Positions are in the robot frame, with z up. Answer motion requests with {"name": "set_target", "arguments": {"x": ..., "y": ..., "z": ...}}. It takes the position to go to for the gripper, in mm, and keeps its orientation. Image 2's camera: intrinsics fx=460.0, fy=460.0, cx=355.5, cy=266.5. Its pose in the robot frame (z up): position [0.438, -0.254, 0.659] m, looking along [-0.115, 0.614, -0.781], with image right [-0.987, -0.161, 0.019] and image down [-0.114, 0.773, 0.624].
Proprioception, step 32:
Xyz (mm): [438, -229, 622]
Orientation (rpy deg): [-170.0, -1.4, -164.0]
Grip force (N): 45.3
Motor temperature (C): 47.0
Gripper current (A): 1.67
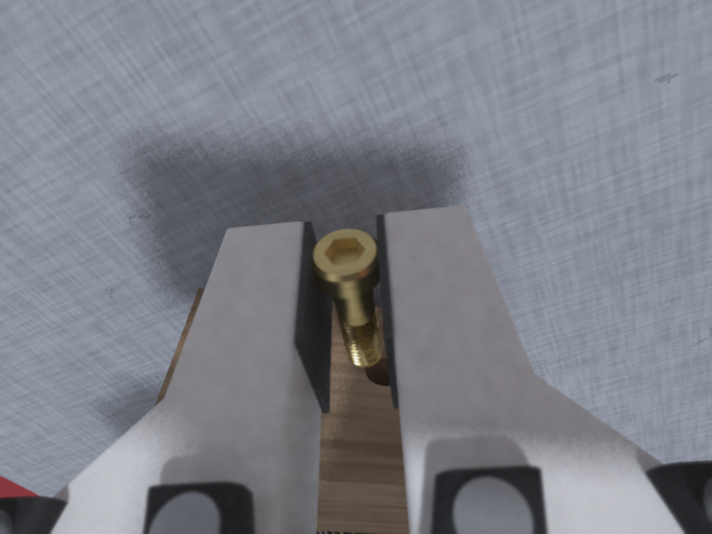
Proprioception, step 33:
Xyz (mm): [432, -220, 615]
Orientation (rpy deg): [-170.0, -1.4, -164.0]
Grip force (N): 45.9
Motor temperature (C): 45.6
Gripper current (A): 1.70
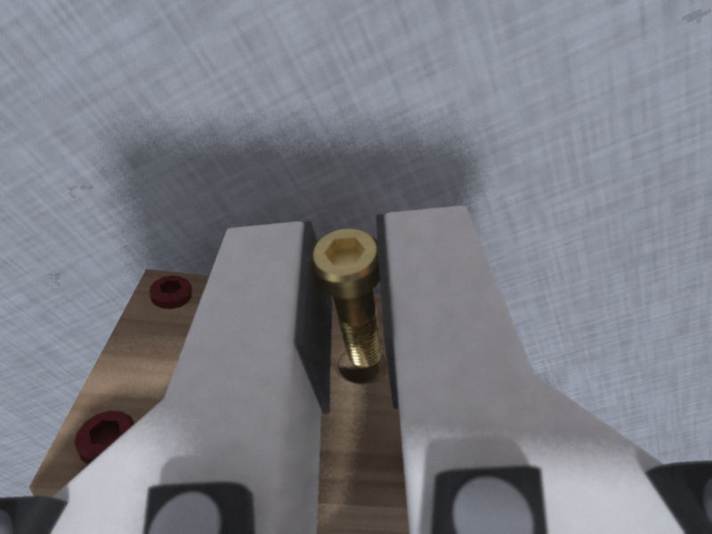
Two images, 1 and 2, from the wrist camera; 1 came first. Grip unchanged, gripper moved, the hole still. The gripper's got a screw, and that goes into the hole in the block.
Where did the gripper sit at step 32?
[438, -229, 622]

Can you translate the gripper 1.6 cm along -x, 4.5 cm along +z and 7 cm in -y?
{"name": "set_target", "arguments": {"x": 416, "y": -290, "z": 660}}
